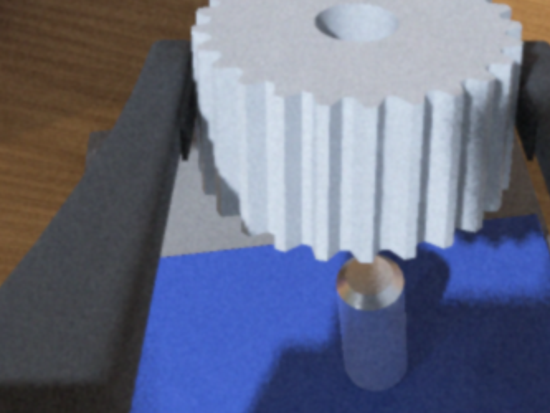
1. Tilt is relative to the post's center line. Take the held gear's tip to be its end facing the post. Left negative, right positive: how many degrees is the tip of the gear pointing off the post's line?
-5°
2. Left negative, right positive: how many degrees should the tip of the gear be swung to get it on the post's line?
5°
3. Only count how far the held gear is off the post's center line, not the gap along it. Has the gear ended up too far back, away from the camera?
No
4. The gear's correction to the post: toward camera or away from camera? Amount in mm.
Away from camera, 2.4 mm.
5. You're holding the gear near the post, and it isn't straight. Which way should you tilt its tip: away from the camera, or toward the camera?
away
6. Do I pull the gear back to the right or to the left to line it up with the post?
right
